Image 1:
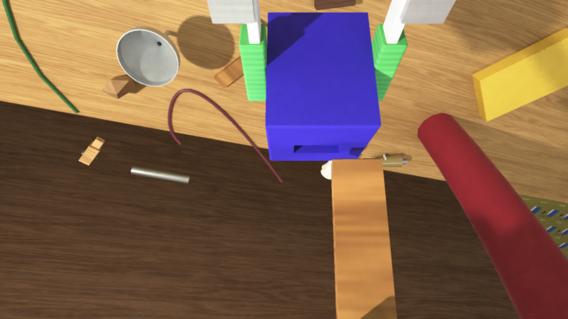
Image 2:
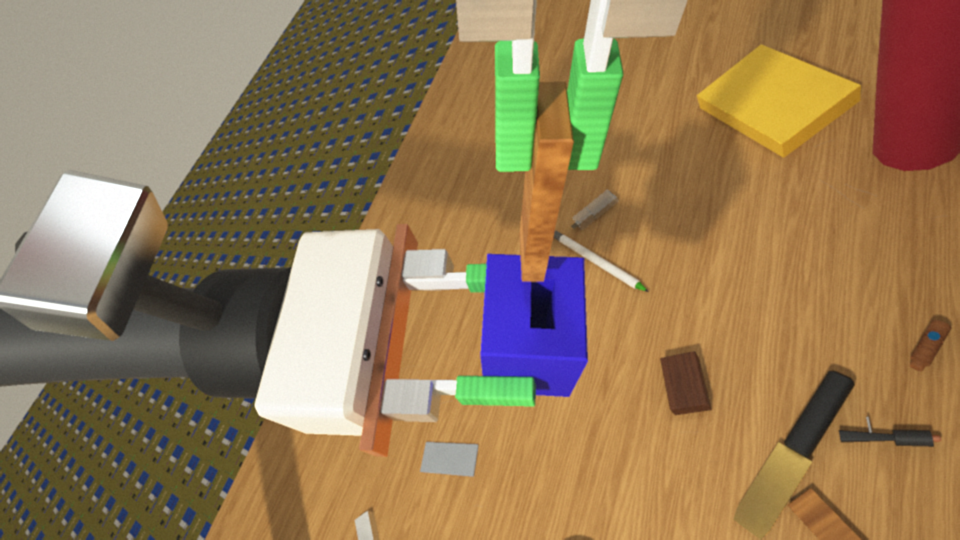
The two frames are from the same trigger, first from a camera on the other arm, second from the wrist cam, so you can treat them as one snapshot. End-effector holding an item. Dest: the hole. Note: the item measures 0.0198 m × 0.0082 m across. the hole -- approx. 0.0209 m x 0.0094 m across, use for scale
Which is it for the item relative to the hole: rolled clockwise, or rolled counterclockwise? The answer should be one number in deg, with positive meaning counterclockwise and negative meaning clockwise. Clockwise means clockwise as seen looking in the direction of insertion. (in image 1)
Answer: +4
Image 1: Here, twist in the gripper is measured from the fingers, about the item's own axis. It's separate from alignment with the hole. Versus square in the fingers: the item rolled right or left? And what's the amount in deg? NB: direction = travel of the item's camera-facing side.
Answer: Left, 1°
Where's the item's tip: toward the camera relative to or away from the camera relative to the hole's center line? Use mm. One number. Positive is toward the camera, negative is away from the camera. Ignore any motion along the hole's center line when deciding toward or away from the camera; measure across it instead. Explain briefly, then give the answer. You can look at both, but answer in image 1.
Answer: Image 1: tip at x=355, y=161, hole at x=317, y=149
Image 2: tip at x=531, y=258, hole at x=542, y=303
Let g be the gap along the axis, d the offset away from image 1's camera, and s the offset to the right in image 1
s ≈ 15.8 mm
In image 1 it looks 5.7 mm out along the axis: 0.93 g + 0.36 d - 0.02 s = 5.7
In image 2 it looks -7.5 mm across the axis (right is positive): 0.94 d - 0.34 s = -7.5
Solving: g = 7.3 mm, d = -2.3 mm
Final answer: +2.3
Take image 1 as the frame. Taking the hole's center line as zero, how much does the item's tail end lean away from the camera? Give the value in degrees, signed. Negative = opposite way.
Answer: 0
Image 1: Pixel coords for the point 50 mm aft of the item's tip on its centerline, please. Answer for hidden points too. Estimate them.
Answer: x=363, y=291
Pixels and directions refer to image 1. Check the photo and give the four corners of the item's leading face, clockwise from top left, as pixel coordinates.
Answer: x=333, y=158, x=380, y=158, x=376, y=163, x=332, y=164
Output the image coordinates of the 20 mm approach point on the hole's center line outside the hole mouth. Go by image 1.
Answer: x=319, y=193
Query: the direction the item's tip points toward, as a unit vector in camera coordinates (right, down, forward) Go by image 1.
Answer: [0.02, -0.95, 0.32]
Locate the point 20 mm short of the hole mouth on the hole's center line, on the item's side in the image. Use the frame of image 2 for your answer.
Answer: x=547, y=279
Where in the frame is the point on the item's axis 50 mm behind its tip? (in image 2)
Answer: x=542, y=178
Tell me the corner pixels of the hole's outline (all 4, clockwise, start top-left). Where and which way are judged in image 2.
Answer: x=531, y=278, x=555, y=279, x=555, y=329, x=530, y=328
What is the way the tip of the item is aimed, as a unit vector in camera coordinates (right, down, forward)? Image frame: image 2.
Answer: [0.02, 0.45, 0.89]
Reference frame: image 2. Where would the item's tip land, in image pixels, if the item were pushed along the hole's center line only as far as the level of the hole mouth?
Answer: x=530, y=267
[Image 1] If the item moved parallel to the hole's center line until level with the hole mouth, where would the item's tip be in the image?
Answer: x=354, y=145
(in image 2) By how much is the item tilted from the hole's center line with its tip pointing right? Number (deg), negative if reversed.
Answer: -1
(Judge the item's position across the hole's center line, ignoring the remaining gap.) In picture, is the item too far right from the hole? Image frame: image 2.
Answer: No
